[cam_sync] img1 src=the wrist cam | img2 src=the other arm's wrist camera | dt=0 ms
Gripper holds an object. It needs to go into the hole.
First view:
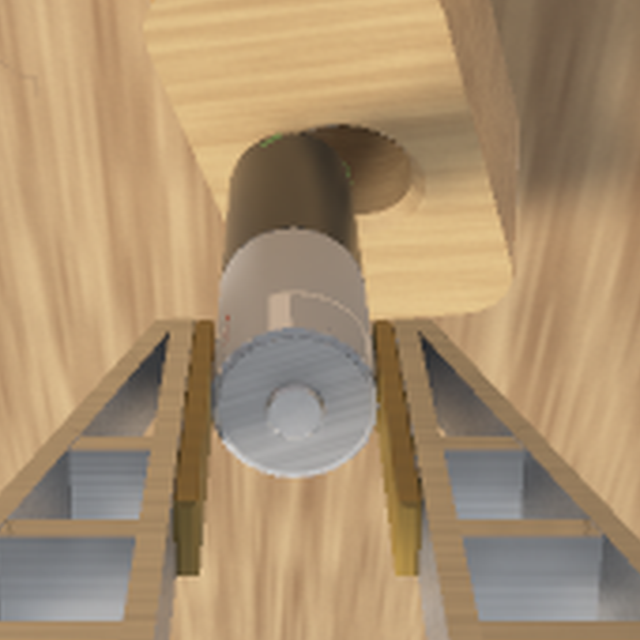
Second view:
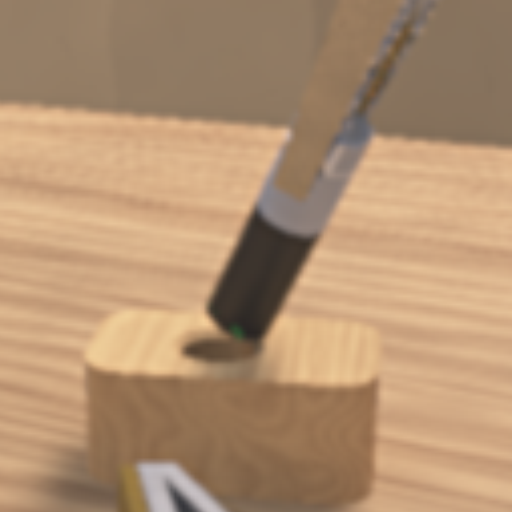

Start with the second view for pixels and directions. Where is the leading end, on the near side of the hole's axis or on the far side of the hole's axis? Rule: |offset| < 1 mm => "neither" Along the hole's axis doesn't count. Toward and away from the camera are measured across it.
Far side

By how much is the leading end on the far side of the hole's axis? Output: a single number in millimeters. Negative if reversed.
+5.1

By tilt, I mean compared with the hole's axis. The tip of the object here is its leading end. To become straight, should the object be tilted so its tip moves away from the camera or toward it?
It should be tilted so its tip moves toward the camera.

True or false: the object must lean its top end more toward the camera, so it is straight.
False

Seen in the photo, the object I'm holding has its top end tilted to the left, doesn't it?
No

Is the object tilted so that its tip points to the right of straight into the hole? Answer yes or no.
no

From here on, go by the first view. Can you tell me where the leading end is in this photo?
(290, 189)

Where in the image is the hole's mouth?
(347, 181)

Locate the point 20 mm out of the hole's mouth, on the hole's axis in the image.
(325, 312)

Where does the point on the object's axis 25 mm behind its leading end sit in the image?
(292, 280)

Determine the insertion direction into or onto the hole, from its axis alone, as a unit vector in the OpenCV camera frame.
[0.15, -0.70, 0.70]

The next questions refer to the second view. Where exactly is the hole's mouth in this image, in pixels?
(218, 344)

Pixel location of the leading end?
(237, 317)

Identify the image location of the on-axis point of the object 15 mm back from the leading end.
(265, 263)

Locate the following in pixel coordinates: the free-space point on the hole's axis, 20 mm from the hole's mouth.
(218, 251)

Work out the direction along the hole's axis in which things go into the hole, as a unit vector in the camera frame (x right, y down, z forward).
[0.06, 0.93, 0.35]

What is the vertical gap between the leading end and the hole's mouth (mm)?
3.9

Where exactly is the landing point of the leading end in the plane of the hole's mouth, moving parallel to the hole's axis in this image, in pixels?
(237, 335)

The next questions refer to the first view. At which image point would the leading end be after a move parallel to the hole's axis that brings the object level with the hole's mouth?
(295, 165)
